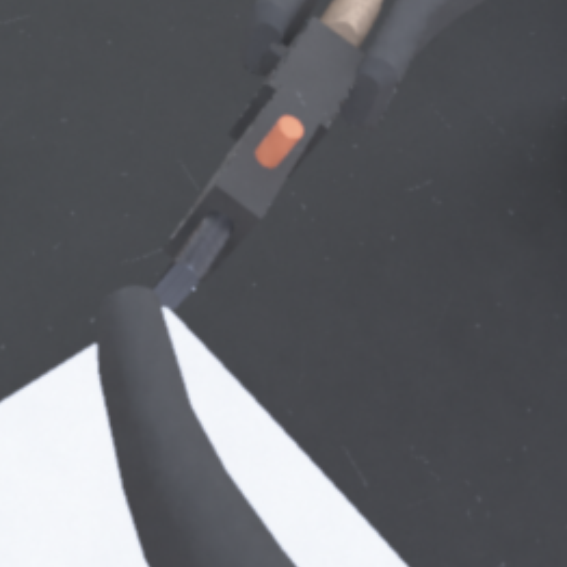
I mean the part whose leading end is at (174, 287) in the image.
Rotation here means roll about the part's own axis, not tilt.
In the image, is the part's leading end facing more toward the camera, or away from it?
Toward
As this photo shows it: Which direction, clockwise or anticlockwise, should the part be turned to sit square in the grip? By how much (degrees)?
12° anticlockwise
